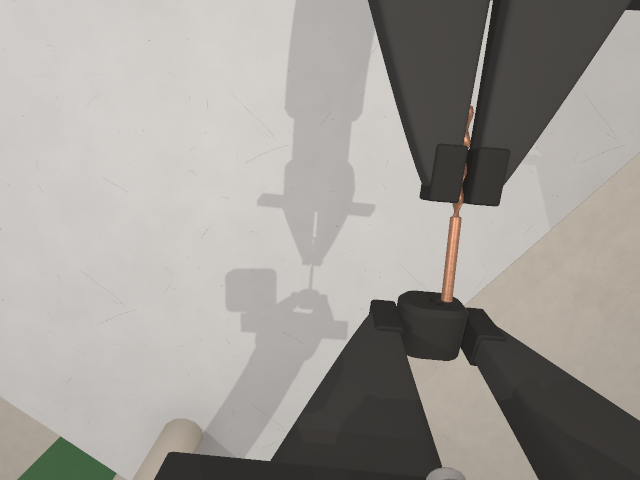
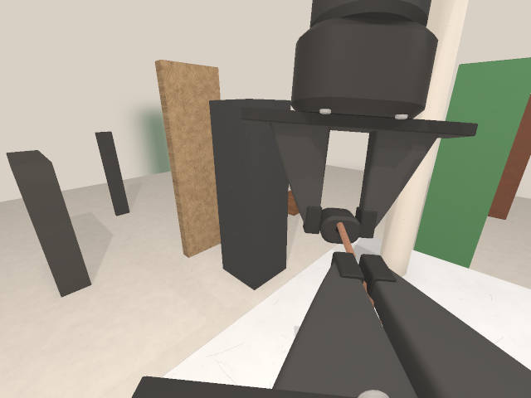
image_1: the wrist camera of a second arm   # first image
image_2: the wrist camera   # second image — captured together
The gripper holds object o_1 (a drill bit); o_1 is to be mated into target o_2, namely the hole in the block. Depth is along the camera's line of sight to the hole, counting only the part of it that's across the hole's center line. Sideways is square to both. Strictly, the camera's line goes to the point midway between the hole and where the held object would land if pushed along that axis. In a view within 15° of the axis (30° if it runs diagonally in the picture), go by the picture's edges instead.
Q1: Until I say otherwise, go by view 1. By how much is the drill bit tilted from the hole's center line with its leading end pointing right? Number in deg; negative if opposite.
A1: +5.2

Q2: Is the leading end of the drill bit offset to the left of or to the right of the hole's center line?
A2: right

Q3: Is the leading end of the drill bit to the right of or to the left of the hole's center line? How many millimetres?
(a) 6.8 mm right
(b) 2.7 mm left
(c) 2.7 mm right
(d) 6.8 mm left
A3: c

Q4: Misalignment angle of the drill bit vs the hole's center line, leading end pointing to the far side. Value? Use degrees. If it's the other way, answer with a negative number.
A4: -10.5

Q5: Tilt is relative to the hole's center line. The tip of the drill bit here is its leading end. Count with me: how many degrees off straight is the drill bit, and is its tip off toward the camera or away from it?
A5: 10.5 degrees, toward the camera.
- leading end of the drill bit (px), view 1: [446, 301]
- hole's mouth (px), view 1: [436, 301]
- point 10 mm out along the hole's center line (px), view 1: [442, 272]
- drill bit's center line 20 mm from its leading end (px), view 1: [453, 235]
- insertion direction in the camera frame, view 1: [-0.07, 0.95, 0.30]
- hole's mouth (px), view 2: [340, 229]
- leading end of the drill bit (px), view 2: [339, 224]
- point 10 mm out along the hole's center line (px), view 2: [344, 237]
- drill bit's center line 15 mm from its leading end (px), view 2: [346, 242]
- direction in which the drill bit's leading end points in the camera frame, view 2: [0.05, -0.47, 0.88]
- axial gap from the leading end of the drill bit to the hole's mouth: 2.3 mm
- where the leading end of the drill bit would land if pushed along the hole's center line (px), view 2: [338, 222]
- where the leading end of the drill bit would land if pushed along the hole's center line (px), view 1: [444, 308]

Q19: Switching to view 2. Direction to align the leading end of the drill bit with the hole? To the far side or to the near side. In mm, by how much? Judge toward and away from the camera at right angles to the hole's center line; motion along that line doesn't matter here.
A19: 3.9 mm to the far side
